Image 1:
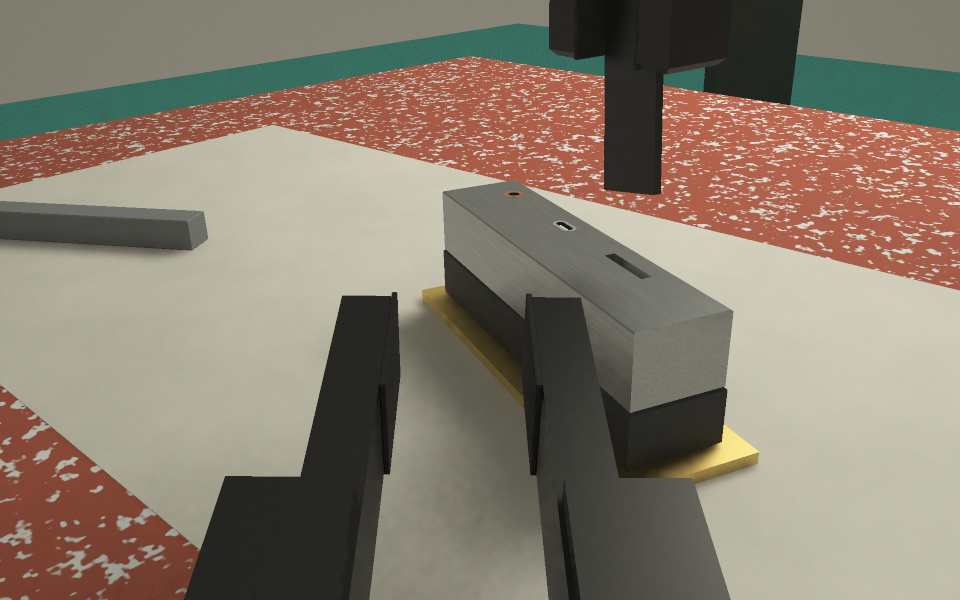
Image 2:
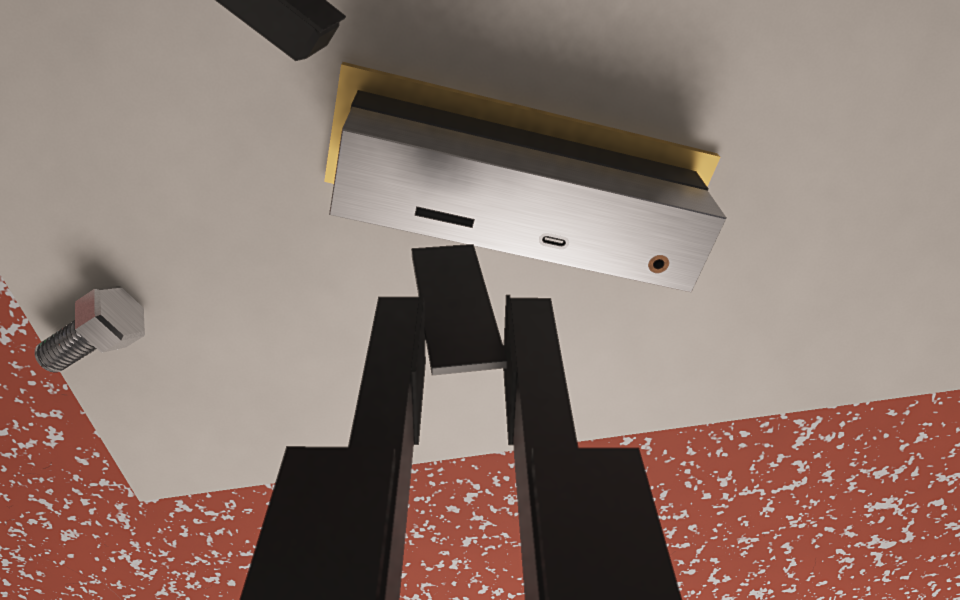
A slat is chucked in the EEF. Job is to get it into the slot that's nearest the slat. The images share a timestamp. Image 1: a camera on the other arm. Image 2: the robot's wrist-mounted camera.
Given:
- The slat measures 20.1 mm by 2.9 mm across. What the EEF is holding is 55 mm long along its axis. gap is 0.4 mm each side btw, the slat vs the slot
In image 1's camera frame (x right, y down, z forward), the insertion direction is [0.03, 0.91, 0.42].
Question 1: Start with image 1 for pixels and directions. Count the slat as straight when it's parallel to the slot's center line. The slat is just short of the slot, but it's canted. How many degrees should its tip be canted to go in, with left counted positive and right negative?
+2.1°
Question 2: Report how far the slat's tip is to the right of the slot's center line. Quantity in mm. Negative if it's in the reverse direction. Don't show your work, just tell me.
0.1
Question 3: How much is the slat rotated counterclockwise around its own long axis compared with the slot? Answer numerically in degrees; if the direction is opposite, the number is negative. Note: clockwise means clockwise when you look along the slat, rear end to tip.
12.9
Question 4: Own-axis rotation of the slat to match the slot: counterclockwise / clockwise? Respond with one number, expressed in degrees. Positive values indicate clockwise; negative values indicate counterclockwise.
12.9
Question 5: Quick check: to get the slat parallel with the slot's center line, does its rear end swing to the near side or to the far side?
Near side
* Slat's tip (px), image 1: [631, 192]
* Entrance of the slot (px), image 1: [627, 265]
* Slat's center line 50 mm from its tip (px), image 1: [634, 14]
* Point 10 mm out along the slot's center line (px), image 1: [629, 235]
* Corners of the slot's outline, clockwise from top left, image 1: [604, 255], [614, 253], [652, 276], [641, 279]
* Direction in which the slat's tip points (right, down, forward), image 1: [0.03, 0.97, 0.24]
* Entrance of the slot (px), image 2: [444, 217]
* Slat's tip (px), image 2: [442, 249]
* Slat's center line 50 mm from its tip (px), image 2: [466, 355]
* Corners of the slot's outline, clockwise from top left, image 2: [416, 206], [475, 219], [472, 228], [414, 215]
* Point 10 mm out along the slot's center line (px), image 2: [443, 230]
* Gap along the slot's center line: 23.5 mm
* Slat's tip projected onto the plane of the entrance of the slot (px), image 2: [444, 217]
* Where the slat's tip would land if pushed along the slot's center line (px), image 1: [627, 265]
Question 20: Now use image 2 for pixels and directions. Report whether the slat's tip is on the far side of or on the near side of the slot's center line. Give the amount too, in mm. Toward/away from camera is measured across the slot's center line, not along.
Far side, 0.1 mm
